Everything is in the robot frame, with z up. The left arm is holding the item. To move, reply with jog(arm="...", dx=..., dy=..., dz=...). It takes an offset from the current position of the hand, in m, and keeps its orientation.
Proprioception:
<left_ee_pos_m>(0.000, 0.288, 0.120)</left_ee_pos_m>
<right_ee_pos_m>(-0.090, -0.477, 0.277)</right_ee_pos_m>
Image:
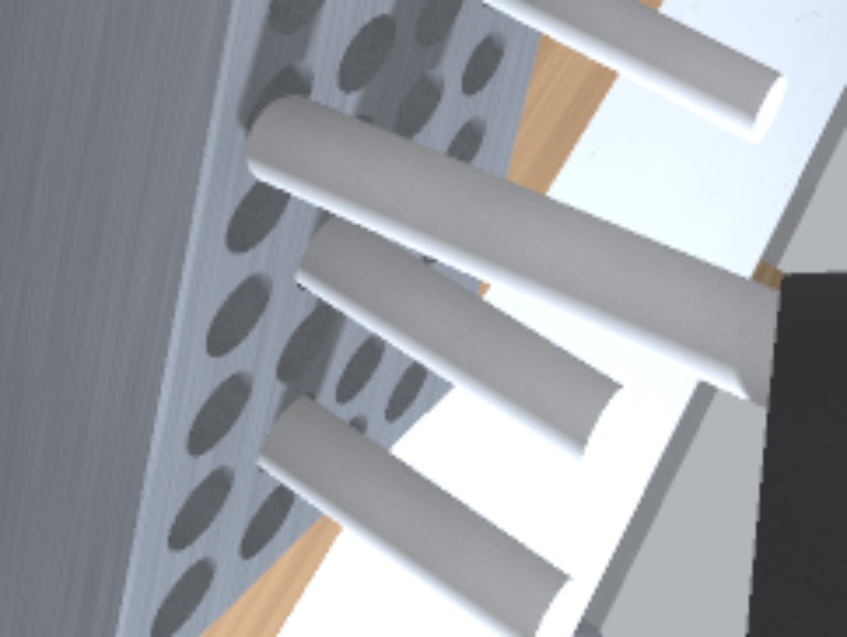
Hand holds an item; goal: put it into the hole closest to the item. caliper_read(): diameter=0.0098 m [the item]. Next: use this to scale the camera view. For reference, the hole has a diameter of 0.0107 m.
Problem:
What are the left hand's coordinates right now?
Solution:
(0.000, 0.288, 0.120)
